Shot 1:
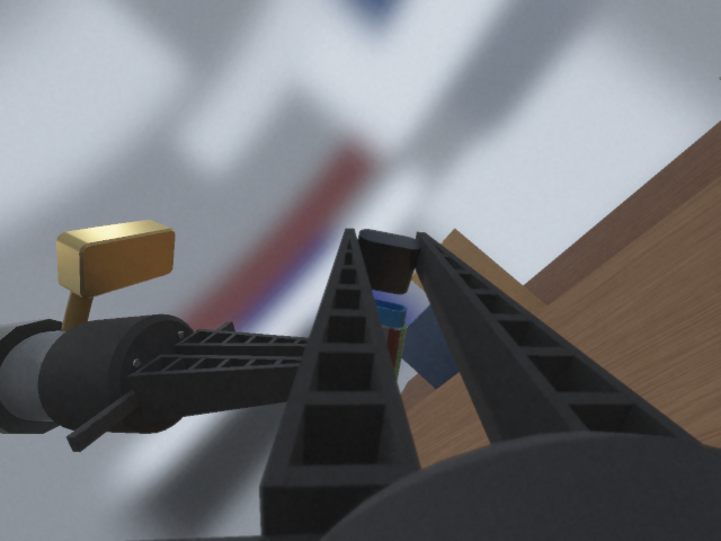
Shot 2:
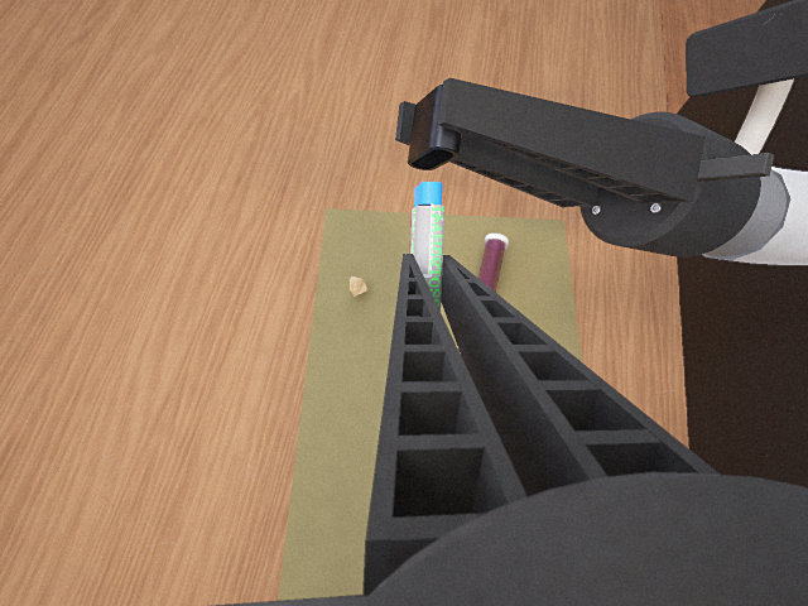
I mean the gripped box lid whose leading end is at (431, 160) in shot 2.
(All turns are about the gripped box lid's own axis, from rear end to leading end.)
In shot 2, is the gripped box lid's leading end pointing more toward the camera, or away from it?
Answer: Toward
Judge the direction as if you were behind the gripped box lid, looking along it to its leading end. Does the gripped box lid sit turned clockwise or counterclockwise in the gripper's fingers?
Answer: Clockwise
